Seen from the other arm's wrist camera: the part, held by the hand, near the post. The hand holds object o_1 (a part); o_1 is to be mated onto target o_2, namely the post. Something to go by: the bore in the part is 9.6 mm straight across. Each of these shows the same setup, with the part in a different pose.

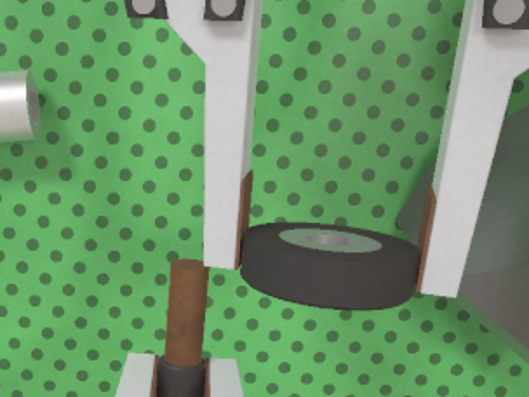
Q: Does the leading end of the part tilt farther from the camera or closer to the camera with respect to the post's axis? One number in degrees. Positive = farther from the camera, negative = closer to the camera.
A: 0

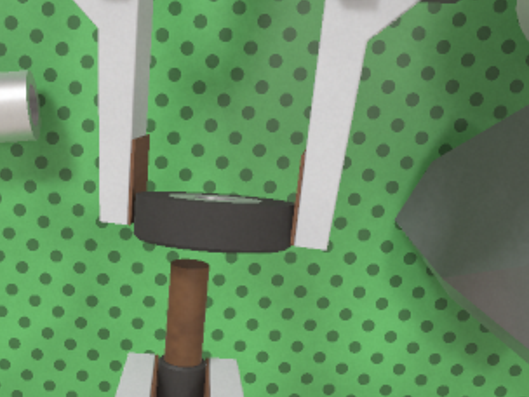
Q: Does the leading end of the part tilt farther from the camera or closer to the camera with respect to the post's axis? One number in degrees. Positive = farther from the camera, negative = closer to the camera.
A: -6

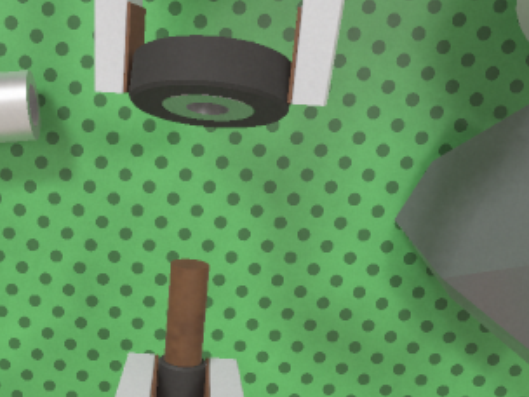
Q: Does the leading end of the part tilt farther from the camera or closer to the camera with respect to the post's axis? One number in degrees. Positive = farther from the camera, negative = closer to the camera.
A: -17

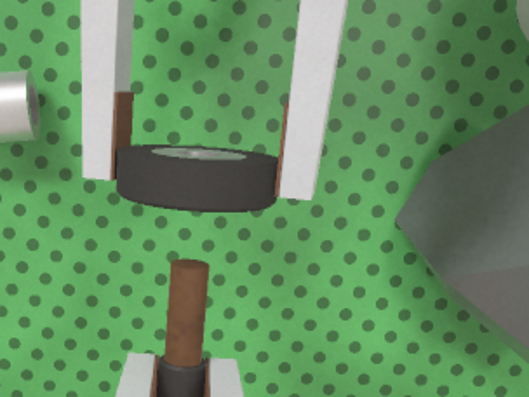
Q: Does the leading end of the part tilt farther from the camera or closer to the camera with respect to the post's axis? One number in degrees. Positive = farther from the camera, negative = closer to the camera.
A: 0

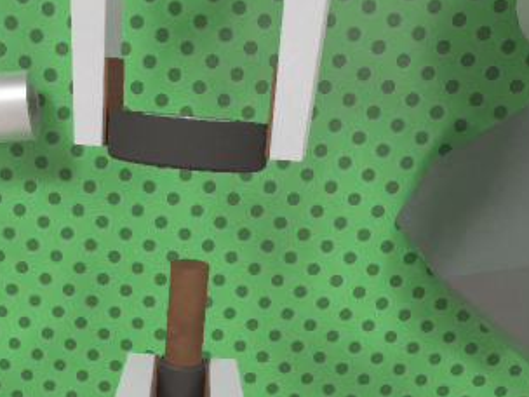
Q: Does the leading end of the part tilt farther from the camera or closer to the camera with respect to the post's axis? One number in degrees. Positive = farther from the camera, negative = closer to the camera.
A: -1

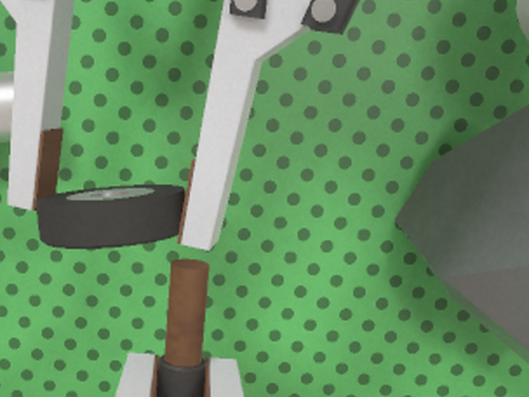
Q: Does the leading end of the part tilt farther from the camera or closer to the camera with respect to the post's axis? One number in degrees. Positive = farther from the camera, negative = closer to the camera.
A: -3

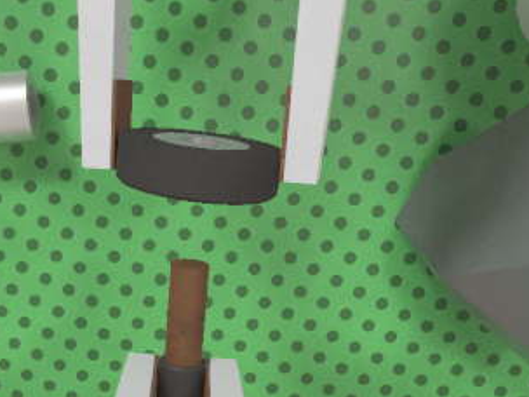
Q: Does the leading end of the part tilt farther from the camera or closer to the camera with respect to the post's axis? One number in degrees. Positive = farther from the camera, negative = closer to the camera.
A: 3

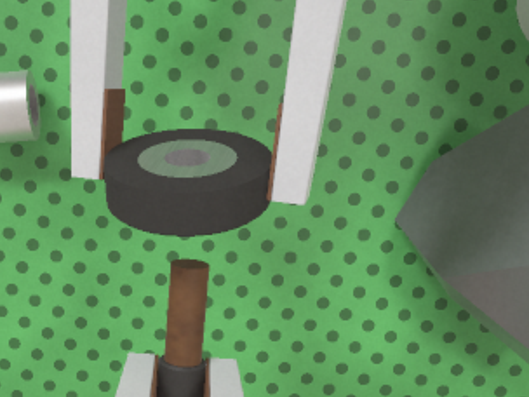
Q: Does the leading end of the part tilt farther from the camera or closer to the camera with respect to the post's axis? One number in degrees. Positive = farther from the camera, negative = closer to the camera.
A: 16
